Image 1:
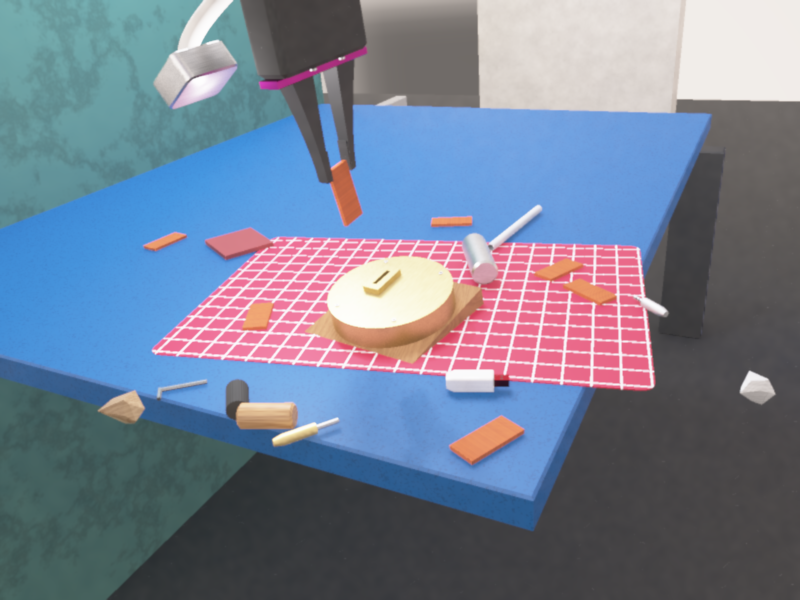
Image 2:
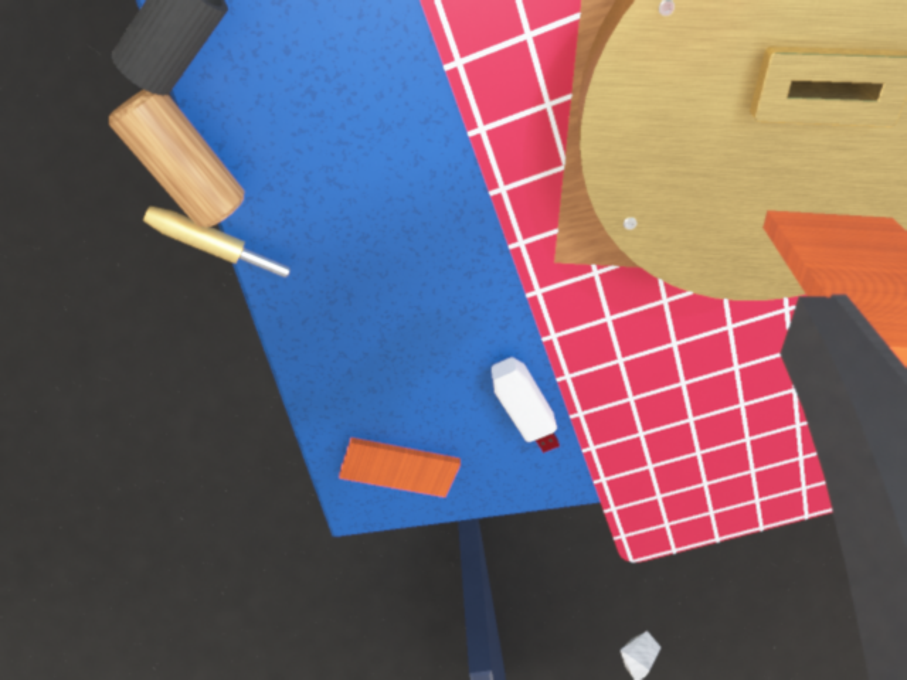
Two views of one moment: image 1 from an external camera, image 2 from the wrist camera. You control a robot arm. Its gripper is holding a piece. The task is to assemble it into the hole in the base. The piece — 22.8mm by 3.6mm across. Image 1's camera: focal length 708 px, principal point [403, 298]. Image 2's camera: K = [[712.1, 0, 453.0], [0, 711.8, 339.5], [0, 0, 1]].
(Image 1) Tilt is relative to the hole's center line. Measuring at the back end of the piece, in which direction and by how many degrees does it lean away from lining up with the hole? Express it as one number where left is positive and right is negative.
+4.8°

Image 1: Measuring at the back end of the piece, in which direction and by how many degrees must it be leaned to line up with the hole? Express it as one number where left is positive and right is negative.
-4.8°

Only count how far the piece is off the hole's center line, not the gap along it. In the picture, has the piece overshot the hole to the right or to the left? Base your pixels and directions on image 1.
It has overshot to the left.

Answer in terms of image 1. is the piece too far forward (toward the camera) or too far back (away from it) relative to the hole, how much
too far forward, 20.3 mm

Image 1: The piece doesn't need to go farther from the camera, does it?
Yes, it does.

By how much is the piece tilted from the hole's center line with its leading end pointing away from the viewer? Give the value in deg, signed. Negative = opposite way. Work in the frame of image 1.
-2.3

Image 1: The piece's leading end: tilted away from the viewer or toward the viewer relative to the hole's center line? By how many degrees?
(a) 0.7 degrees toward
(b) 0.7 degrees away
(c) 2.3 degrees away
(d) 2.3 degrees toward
d
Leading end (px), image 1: [353, 219]
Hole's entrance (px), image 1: [381, 277]
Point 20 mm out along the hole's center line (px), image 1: [377, 258]
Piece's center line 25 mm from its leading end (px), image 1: [345, 193]
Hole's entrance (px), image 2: [835, 90]
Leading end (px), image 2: [826, 222]
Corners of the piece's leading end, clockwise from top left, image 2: [766, 209], [891, 217], [885, 234], [762, 227]
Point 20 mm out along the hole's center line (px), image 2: [862, 115]
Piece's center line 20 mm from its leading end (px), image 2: [864, 266]
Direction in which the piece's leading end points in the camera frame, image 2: [0.13, -0.51, 0.85]
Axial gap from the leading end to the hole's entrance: 73.8 mm
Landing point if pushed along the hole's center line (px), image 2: [740, 100]
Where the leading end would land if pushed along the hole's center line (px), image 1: [369, 291]

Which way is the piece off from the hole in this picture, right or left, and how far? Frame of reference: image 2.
Left, 24.1 mm

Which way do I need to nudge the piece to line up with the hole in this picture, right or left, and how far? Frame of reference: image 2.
Right, 24.1 mm
